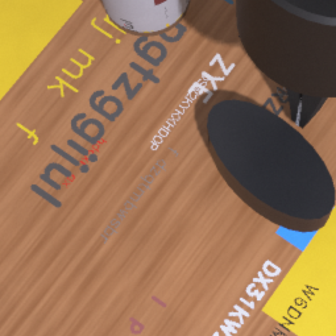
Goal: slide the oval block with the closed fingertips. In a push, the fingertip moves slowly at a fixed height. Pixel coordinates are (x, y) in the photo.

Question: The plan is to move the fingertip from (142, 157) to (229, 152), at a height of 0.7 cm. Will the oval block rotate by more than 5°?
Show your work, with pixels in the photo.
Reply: In the photo, it goes mostly right.
The center of mass is at (269, 166).
The push's line passes above the center of mass.
Pushing right, above the center of mass, turns it clockwise.
Answer: Yes.
